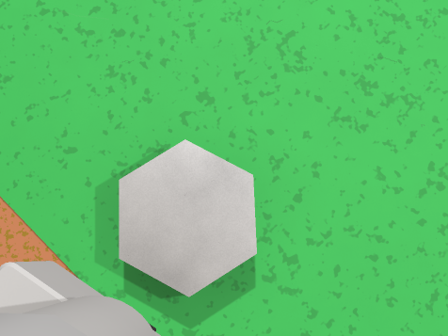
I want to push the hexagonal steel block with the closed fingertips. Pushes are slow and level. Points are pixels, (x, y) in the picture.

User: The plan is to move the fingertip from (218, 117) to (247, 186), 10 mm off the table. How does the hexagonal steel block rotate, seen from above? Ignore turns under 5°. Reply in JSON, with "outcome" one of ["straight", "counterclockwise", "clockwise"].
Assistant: {"outcome": "clockwise"}

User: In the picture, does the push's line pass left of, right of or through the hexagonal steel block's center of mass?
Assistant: Right of it

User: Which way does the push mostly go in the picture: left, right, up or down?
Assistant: down
